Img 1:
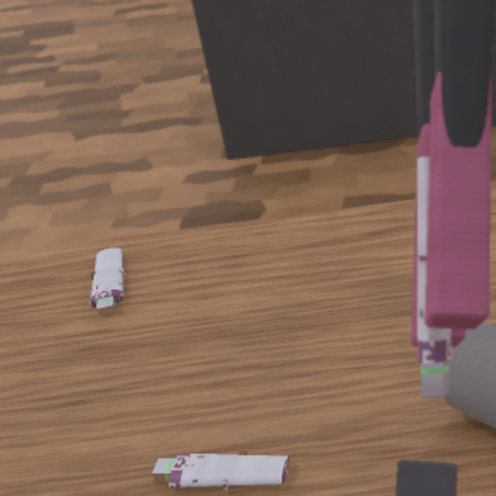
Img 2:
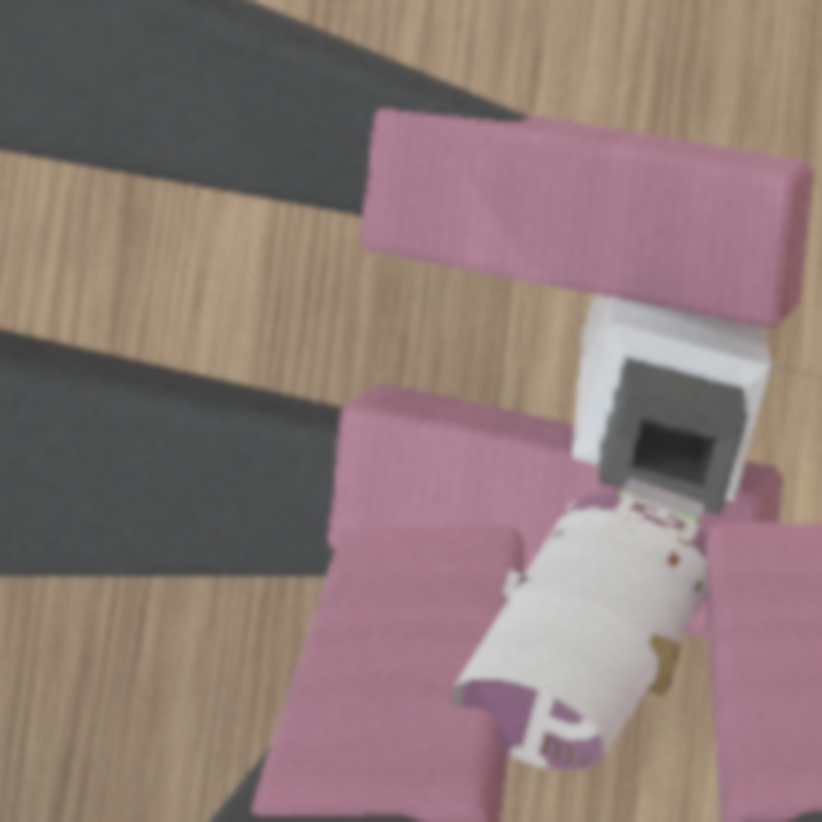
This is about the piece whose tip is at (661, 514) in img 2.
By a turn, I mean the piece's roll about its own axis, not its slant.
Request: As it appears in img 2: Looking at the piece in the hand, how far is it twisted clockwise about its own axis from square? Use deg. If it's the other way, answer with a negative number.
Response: 16.6
